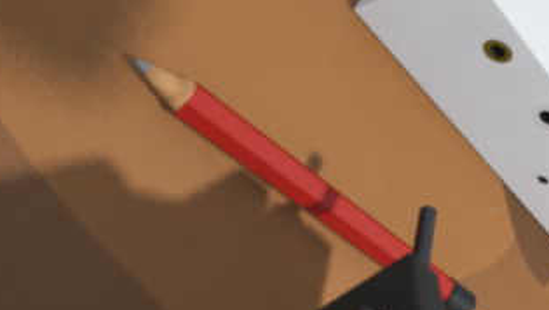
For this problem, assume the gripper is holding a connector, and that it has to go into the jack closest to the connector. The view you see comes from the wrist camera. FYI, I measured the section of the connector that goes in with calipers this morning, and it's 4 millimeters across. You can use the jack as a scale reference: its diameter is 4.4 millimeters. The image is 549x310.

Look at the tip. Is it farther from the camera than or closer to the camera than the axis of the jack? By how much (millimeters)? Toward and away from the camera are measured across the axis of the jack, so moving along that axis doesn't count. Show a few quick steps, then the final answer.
Tip at (428, 208), jack at (497, 51)
Gap along the axis ≈ 45.0 mm
Pushed straight in, it lands at (505, 67)
Its miss has a component of 10.6 px farther from the camera
Scale that way ≈ 2.56 px/mm
Offset = 10.6 / 2.56 = 4.1 mm
=> 4.1 mm farther
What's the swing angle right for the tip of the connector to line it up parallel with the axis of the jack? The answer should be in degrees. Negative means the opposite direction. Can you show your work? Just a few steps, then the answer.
Tip at (428, 208)
10 mm back along its center line: (422, 249)
If it were straight, that would be at (408, 244)
The difference has a component of 14.0 px right
At about 4.64 px/mm, that's 14.0 / 4.64 = 3.0 mm
Its rear end leans asin(3.0 / 10) = 17° that way, so its tip points left
=> 17
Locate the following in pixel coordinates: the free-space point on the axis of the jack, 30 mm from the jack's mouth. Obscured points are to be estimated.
(446, 141)
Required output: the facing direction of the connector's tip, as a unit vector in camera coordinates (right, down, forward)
[0.18, -0.85, 0.49]
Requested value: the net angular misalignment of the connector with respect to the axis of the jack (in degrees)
18
